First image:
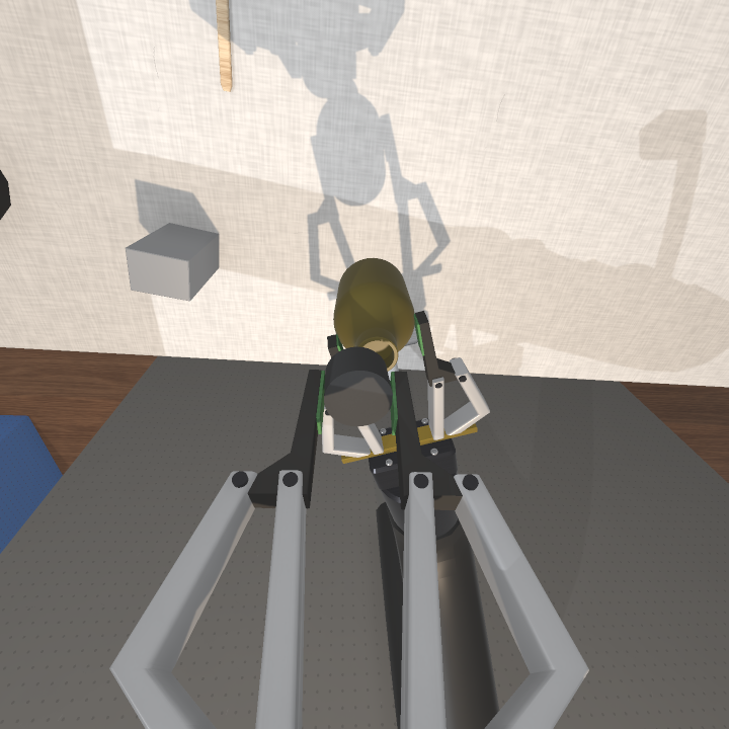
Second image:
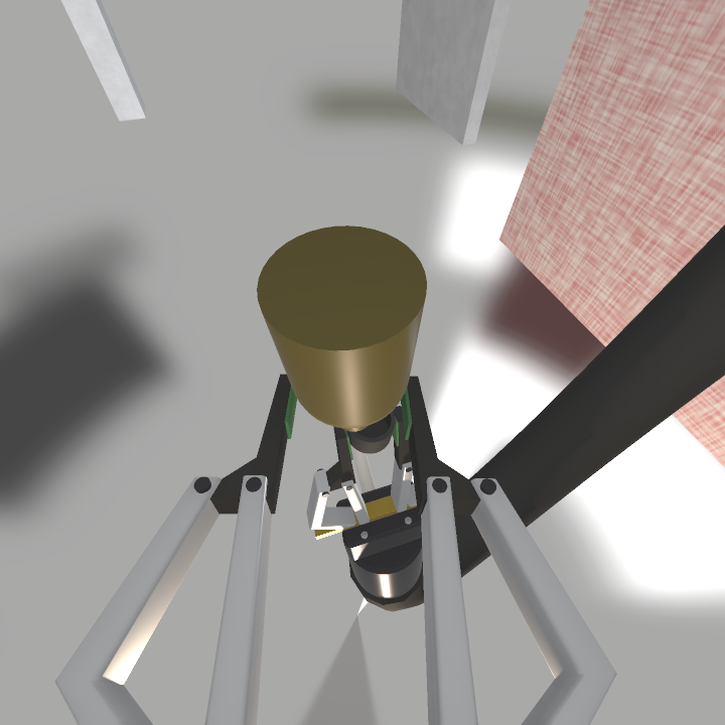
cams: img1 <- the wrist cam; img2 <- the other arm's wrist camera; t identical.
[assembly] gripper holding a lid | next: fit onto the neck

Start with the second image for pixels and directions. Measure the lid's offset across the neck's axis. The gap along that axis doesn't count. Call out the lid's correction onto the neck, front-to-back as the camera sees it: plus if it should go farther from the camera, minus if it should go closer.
-3.2 mm

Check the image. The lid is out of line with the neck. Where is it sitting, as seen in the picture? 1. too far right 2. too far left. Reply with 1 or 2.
1

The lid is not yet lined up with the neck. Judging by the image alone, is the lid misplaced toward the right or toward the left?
Toward the right

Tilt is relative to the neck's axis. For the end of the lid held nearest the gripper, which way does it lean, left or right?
left

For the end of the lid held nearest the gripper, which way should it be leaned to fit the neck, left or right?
right

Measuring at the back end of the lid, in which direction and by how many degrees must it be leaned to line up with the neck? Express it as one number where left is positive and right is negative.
-3°
